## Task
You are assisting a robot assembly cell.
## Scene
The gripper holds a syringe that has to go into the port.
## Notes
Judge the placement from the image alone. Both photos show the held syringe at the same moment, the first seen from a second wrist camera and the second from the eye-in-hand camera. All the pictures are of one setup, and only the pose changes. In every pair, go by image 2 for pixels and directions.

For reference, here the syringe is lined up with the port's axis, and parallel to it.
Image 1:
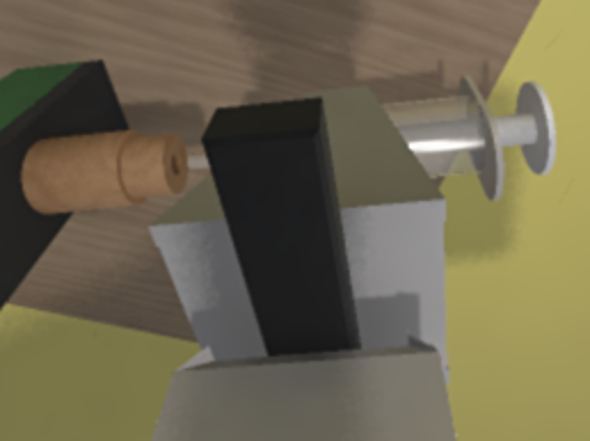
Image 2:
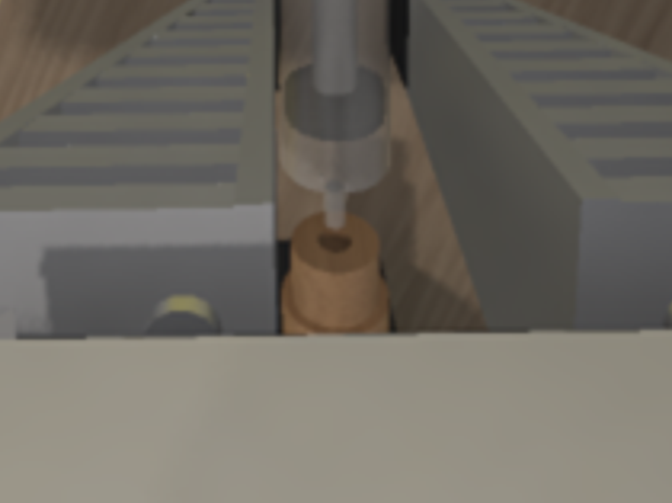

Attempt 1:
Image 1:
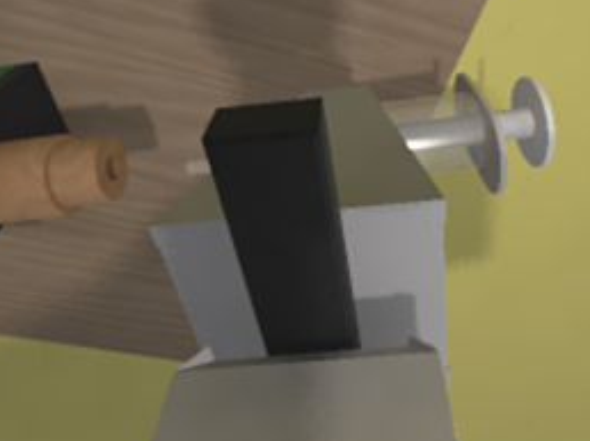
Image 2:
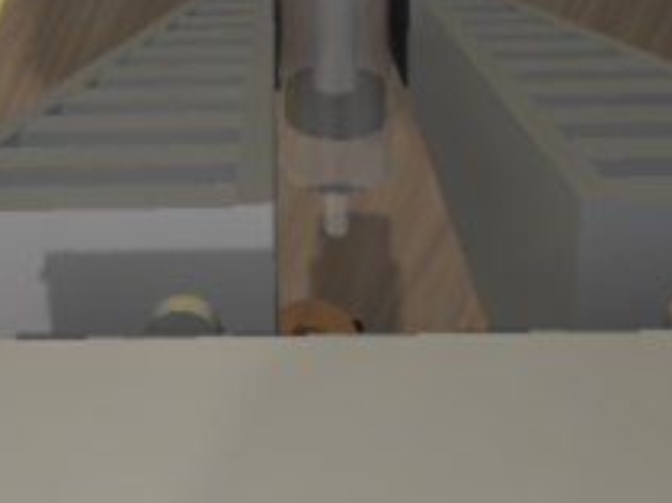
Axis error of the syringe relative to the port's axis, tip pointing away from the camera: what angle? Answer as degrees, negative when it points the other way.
0
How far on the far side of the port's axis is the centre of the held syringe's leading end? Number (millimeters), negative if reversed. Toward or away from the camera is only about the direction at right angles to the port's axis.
+4
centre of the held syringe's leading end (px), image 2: x=336, y=229
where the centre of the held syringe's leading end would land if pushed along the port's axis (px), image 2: x=337, y=317
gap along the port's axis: 18 mm

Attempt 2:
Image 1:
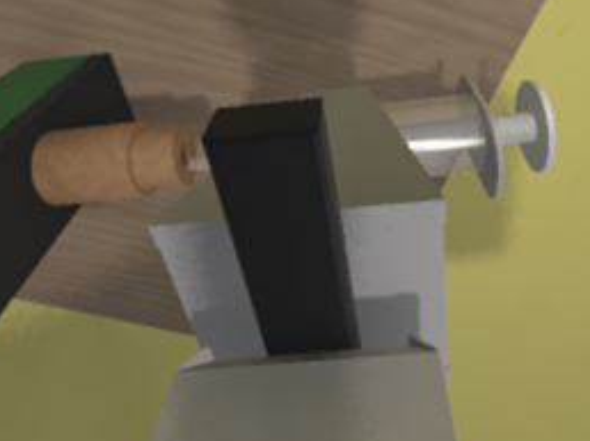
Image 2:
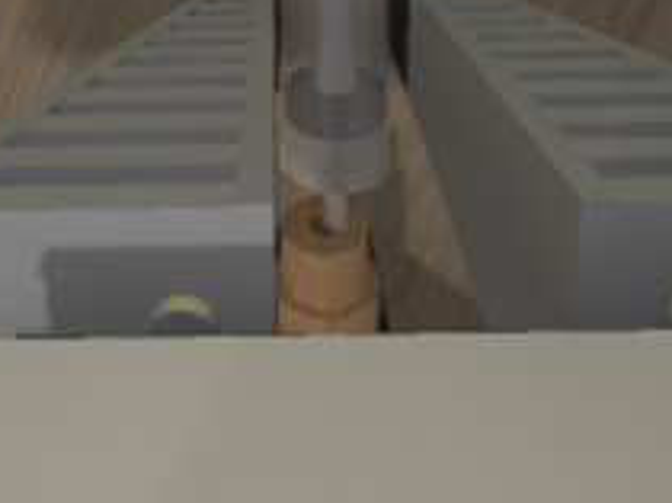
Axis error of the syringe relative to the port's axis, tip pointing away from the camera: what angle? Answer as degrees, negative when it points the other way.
-1
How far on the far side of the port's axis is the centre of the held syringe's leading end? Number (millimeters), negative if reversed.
-1
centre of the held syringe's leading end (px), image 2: x=335, y=223
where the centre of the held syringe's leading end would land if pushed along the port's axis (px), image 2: x=335, y=228
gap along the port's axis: 1 mm
